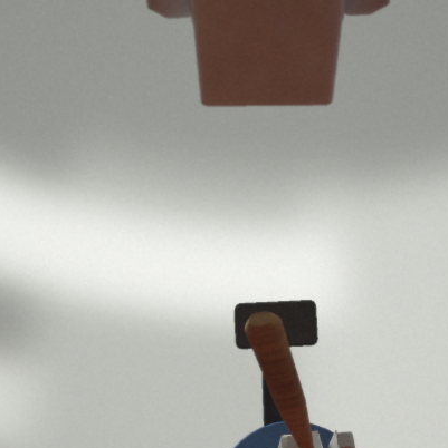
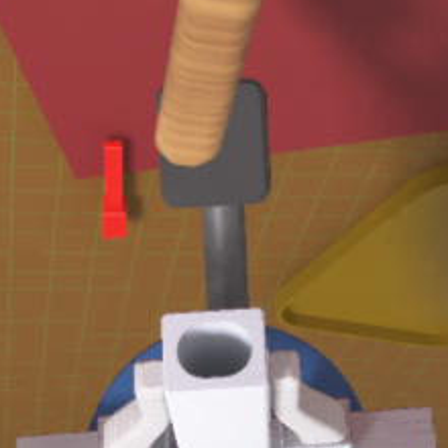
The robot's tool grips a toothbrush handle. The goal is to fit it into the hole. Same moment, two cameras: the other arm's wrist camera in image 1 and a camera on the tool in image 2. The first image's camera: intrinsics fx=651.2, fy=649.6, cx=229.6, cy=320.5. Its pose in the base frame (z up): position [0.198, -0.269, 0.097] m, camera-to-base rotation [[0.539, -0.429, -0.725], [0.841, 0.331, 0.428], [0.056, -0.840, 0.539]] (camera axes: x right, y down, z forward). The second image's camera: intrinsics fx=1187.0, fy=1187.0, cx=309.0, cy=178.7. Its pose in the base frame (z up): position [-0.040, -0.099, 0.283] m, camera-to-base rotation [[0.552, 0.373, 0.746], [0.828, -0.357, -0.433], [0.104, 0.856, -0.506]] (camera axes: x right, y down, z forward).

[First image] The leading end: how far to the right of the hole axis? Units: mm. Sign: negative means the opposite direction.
-1.0
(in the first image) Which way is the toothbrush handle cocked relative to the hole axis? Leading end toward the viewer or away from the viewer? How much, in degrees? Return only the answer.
1 degree toward
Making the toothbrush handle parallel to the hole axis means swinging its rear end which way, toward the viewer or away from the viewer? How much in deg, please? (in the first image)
1 degree toward
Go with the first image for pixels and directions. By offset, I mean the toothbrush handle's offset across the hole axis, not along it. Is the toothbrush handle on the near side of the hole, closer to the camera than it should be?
Yes
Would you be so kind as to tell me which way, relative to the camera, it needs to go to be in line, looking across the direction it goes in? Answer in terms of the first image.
Away from the camera
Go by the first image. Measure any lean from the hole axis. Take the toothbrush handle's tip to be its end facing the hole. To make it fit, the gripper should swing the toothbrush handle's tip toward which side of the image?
Right
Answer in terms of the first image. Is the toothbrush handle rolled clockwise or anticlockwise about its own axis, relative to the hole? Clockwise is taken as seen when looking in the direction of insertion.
clockwise
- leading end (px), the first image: (260, 318)
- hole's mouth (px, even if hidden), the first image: (266, 70)
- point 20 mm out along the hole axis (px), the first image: (265, 158)
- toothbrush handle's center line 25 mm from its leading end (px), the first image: (276, 361)
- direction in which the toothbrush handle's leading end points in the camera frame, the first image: [-0.22, -0.49, -0.84]
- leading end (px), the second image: (185, 154)
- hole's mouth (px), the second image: (214, 349)
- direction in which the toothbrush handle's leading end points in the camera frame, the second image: [-0.20, 0.47, 0.86]
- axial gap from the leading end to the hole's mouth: 70.5 mm
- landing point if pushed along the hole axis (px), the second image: (208, 325)
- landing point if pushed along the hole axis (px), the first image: (260, 93)
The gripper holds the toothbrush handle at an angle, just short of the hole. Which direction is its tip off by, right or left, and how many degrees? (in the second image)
Left, 10 degrees
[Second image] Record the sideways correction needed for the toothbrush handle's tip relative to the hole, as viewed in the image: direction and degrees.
Right, 10°
